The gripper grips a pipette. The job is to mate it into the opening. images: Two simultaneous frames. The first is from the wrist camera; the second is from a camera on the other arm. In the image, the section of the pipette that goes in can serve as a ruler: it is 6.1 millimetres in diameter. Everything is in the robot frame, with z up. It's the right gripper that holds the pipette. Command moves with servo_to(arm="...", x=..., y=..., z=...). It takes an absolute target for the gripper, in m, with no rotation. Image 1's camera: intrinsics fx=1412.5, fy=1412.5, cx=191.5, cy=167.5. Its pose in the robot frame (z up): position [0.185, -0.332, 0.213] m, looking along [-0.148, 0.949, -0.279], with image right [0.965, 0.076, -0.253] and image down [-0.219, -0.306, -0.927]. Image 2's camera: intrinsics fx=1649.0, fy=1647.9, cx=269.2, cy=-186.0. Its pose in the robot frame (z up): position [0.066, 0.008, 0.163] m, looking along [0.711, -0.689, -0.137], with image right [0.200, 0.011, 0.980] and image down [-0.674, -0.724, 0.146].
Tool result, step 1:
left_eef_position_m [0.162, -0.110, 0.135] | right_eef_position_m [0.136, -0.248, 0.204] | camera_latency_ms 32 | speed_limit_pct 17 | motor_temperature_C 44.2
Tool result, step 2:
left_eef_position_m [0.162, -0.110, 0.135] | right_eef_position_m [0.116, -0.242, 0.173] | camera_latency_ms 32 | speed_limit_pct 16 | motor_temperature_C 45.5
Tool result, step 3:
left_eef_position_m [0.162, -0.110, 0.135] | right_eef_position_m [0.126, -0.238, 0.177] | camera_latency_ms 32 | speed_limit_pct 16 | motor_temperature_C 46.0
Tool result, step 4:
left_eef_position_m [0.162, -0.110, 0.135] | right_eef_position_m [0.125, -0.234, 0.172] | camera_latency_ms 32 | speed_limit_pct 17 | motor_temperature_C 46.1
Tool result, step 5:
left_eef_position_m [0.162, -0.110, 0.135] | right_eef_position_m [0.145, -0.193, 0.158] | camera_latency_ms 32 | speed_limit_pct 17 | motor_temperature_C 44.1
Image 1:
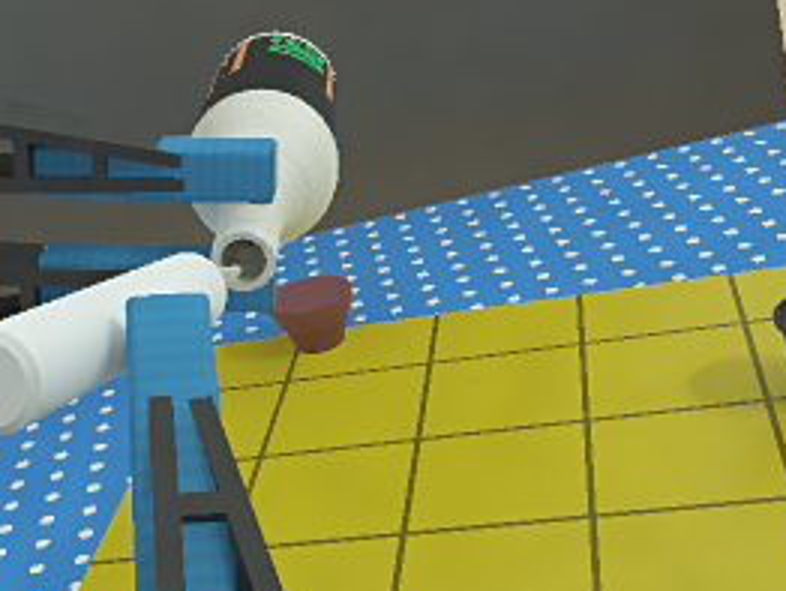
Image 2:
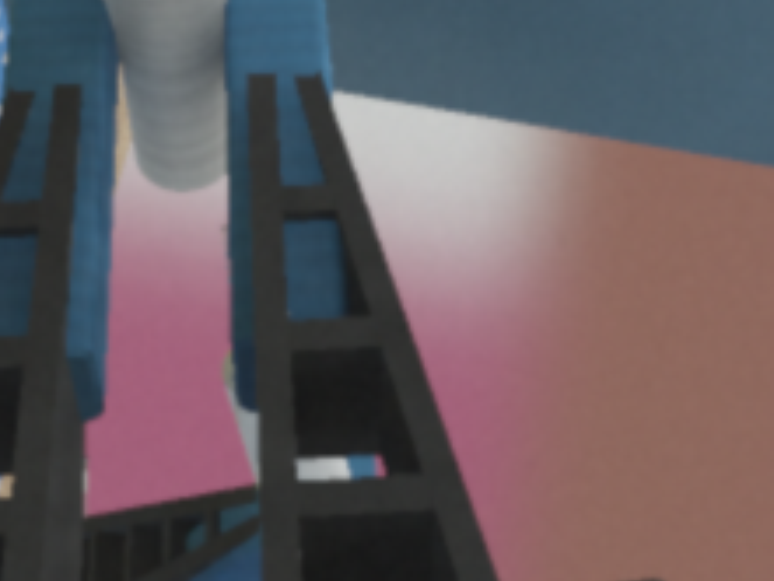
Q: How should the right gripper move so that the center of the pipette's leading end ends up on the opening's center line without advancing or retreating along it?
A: servo_to(arm="right", x=0.144, y=-0.193, z=0.155)

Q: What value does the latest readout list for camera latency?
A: 32 ms
